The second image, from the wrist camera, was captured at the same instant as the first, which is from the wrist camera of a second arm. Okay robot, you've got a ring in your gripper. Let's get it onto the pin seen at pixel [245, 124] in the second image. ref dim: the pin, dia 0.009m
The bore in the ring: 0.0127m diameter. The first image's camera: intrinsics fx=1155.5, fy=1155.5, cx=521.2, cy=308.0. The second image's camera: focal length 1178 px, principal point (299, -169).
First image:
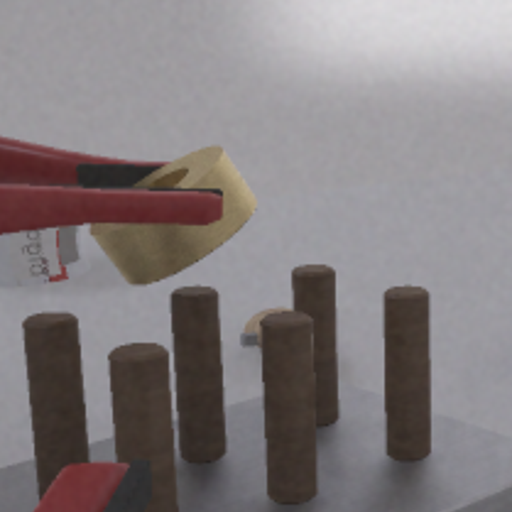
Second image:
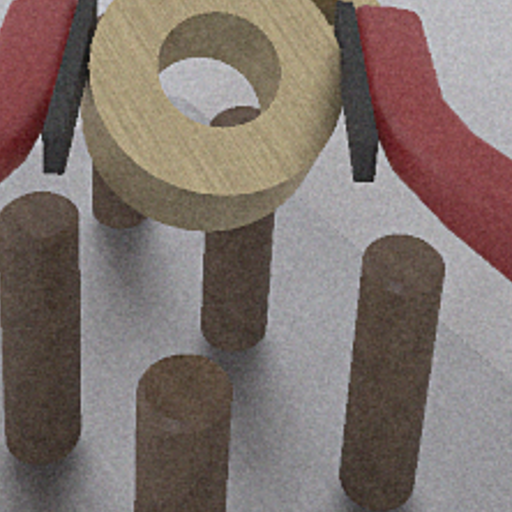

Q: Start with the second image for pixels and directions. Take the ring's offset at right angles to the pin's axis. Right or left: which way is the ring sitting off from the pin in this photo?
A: left
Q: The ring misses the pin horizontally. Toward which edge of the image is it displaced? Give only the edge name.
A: left
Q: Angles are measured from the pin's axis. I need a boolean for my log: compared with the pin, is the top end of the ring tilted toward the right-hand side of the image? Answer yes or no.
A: yes
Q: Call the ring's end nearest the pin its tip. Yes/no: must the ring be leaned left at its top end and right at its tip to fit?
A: yes
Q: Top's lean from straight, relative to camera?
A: 30.0° toward the camera.
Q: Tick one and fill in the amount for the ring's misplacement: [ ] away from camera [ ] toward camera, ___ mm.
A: Toward camera, 15.5 mm
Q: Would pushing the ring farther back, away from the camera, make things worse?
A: No
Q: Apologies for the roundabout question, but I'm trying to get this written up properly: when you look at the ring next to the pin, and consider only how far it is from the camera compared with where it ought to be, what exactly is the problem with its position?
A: It's too close to the camera
